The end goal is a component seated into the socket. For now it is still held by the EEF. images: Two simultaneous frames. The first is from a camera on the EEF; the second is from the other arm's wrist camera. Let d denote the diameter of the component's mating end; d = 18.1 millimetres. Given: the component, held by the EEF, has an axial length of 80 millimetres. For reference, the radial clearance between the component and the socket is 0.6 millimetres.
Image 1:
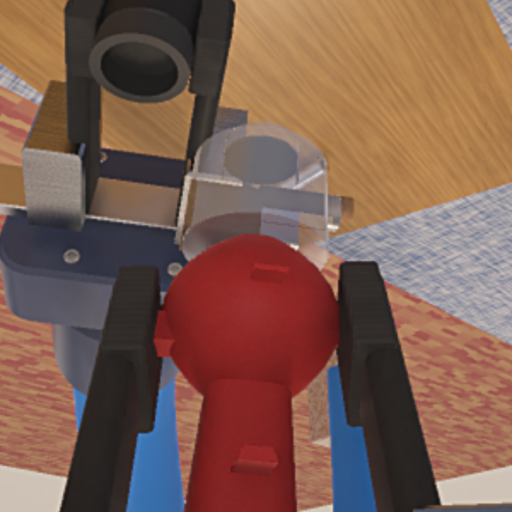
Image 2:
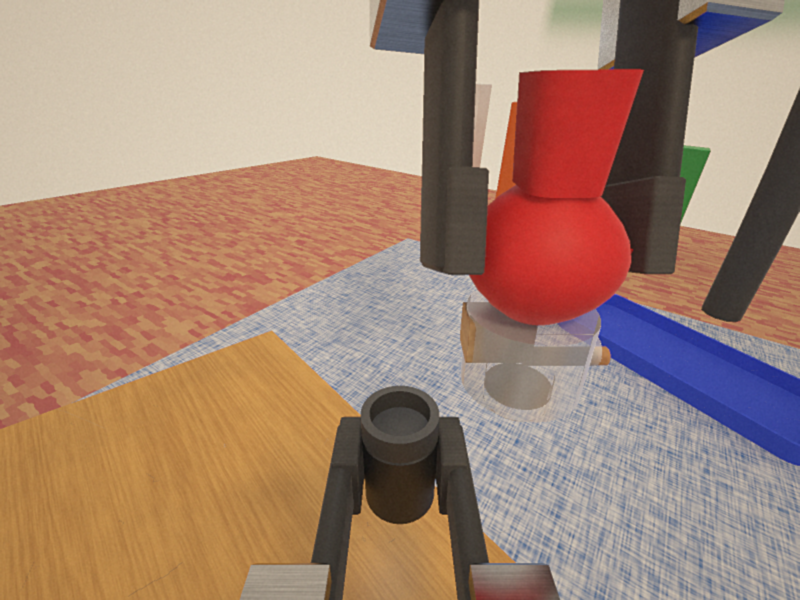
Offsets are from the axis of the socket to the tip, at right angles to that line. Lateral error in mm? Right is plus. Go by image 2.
33 mm
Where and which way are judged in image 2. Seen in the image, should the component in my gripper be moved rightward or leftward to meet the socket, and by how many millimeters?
Leftward, 33 mm
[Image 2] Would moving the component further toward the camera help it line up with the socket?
No
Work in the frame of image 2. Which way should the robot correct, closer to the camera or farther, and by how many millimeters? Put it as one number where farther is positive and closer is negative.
+1 mm
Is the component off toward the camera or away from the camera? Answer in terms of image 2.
toward the camera
